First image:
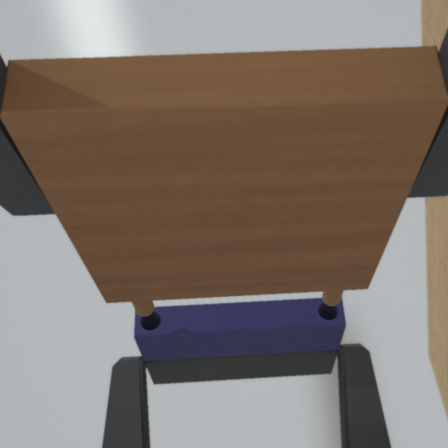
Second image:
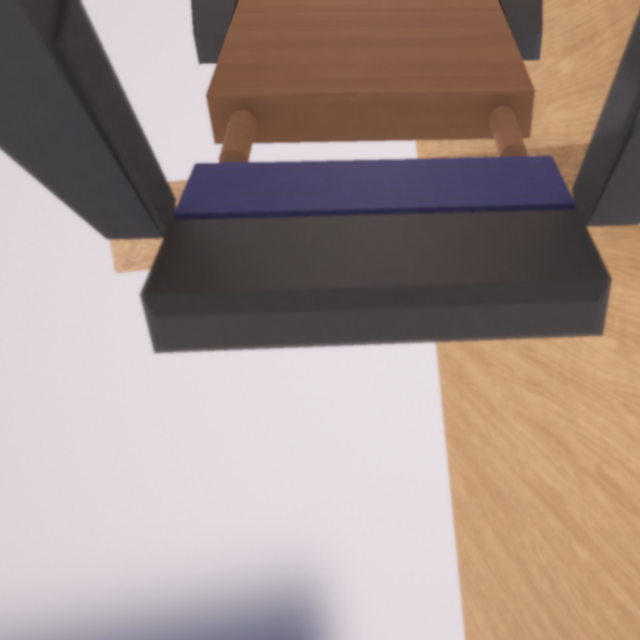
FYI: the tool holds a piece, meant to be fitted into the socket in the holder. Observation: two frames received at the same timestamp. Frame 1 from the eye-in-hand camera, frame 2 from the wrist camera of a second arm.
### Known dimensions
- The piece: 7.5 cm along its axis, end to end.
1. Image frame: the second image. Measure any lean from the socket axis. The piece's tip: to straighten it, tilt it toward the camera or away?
Toward, by 5°.
